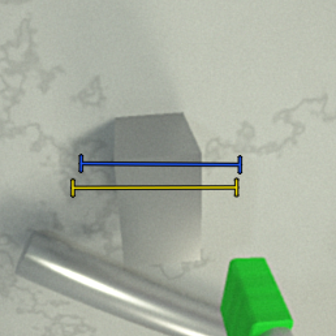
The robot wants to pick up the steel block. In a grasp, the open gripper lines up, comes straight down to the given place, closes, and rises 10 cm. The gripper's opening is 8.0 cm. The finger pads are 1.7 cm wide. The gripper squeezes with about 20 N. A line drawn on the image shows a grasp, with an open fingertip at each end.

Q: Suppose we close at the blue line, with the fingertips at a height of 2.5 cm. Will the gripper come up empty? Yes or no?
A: No
